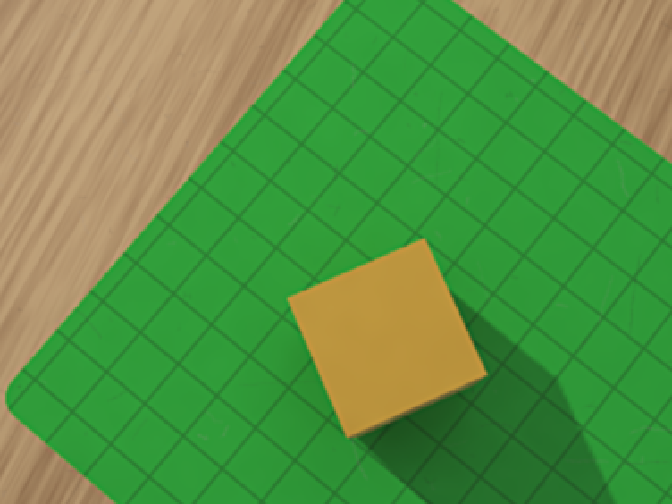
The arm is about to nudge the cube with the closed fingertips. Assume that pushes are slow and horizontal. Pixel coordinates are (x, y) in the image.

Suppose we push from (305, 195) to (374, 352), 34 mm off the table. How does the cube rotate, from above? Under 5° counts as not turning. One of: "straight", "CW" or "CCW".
CCW
